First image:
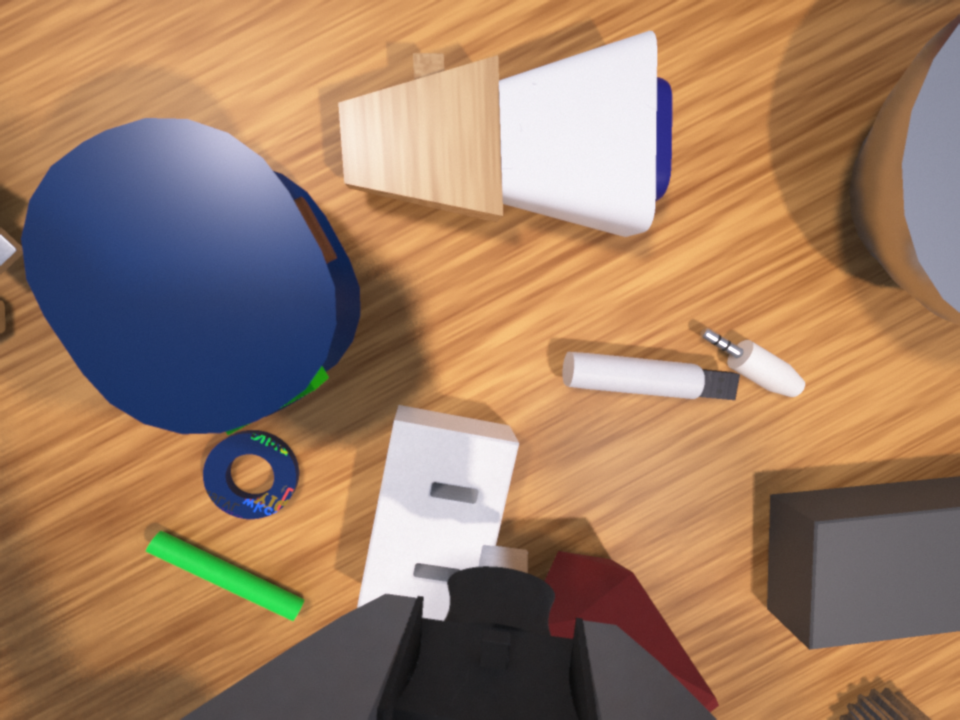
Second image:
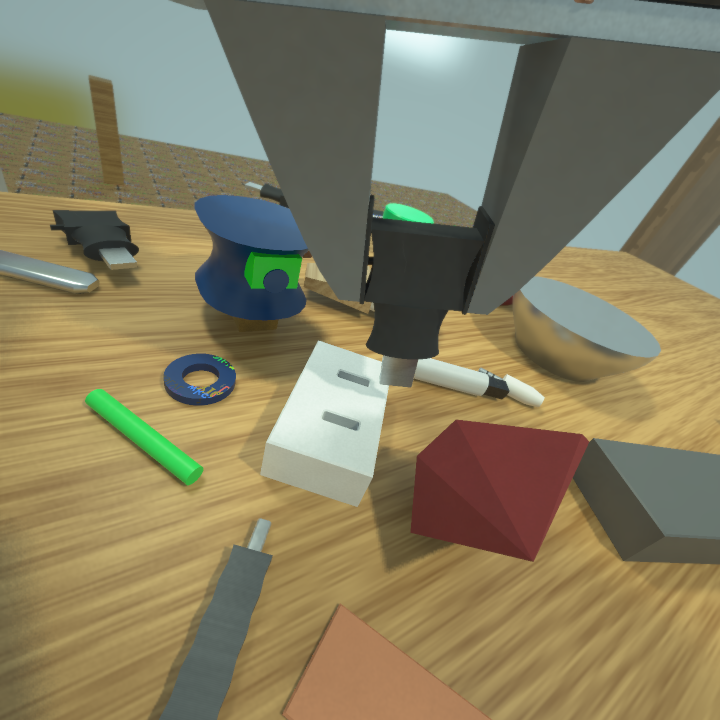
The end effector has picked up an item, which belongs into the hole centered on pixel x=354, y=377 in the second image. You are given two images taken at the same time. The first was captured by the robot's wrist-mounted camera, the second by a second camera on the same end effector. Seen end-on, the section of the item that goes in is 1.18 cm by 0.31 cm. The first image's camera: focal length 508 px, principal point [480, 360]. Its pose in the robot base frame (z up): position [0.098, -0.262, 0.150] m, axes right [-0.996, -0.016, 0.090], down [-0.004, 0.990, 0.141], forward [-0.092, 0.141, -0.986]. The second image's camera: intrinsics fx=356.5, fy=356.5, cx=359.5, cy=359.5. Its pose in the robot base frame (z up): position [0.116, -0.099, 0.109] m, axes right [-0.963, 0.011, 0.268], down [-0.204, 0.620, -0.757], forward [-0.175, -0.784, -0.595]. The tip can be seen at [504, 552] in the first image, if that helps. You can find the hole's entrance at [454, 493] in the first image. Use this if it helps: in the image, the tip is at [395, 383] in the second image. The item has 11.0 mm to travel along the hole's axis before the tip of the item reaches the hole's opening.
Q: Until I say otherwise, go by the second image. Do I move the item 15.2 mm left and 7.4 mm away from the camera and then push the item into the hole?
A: Not yet. Tilt the item's back end 10° right and 4° away from the camera, pivoting on its tip. Turn it 7° clockwise, as seen from its back end. Then make that move, and push it straight in.
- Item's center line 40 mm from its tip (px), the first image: [492, 670]
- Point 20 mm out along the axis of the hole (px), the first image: [457, 528]
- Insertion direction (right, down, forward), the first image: [-0.09, -0.14, 0.99]
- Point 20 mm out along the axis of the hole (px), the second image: [368, 338]
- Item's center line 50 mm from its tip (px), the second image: [422, 249]
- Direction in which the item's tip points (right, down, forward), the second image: [-0.08, 0.77, 0.63]
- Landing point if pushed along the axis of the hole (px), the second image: [385, 404]
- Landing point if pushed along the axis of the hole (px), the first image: [498, 531]
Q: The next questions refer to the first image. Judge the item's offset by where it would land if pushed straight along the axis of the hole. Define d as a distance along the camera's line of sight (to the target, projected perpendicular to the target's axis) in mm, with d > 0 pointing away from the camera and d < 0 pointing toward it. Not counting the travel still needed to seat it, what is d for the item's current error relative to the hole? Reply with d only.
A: 13.6
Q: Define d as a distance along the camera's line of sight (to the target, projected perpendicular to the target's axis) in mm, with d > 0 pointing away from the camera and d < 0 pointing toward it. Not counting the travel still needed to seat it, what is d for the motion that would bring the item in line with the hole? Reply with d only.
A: -13.6
